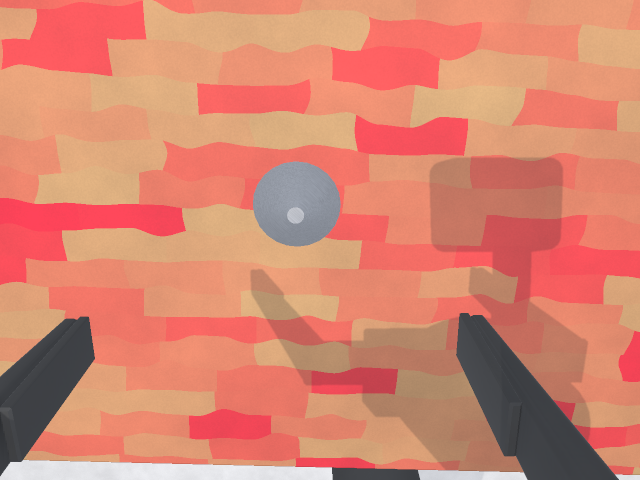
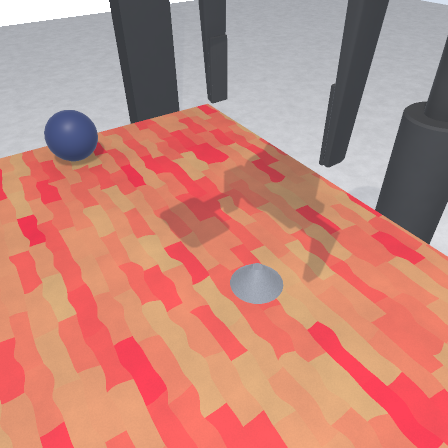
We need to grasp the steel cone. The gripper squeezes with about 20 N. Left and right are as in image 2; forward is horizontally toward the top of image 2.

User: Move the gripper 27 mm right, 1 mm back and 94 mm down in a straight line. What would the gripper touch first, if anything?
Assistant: Nothing
